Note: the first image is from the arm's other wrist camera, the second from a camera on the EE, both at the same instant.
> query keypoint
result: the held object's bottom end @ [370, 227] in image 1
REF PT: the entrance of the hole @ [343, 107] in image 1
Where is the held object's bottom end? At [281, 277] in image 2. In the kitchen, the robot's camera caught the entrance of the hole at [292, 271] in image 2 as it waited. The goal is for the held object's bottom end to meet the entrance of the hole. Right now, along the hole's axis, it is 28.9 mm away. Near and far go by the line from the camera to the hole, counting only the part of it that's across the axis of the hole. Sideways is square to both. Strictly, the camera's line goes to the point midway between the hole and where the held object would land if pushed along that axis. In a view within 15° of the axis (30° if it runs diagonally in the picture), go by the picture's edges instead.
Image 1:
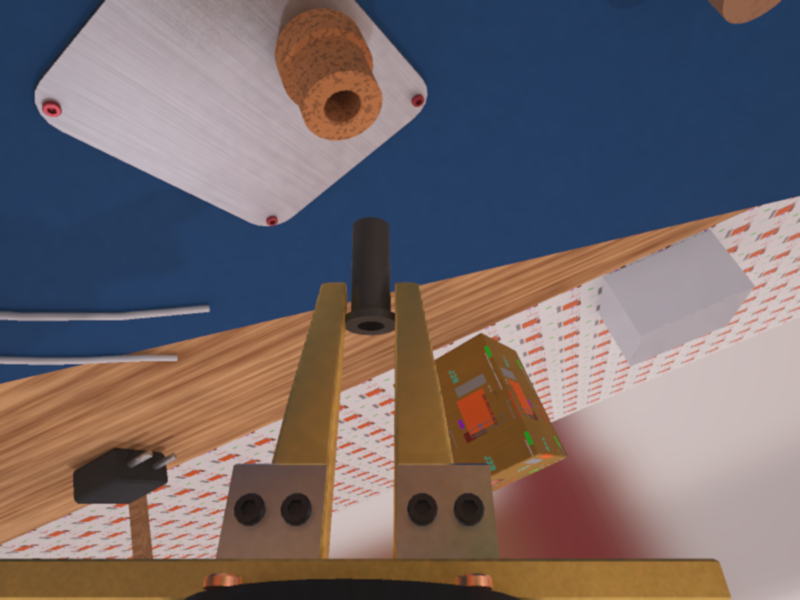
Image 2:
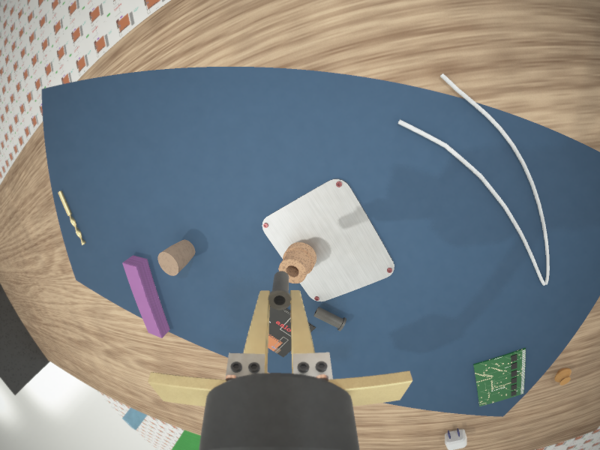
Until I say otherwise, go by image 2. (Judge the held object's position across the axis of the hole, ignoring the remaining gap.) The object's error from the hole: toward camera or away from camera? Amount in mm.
Toward camera, 13.7 mm.

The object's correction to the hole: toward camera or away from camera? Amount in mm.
Away from camera, 13.7 mm.

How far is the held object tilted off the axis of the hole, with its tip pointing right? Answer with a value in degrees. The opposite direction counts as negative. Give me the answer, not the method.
-13

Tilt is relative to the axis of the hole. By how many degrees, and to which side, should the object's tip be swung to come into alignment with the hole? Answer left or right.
13 degrees, right

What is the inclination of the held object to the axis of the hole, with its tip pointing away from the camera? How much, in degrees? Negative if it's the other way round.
14

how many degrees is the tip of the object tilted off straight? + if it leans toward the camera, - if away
-14°
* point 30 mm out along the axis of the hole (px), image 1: [378, 190]
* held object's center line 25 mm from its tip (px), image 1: [371, 317]
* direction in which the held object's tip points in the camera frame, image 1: [-0.02, -0.92, 0.39]
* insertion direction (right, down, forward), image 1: [-0.32, -0.82, 0.48]
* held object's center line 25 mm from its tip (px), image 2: [279, 298]
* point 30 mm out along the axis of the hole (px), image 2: [278, 295]
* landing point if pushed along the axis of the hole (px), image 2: [295, 255]
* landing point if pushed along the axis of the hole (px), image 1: [340, 150]

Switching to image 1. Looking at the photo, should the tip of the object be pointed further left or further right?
It should be pointed further left.

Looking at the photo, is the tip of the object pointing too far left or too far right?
It's pointing too far right.
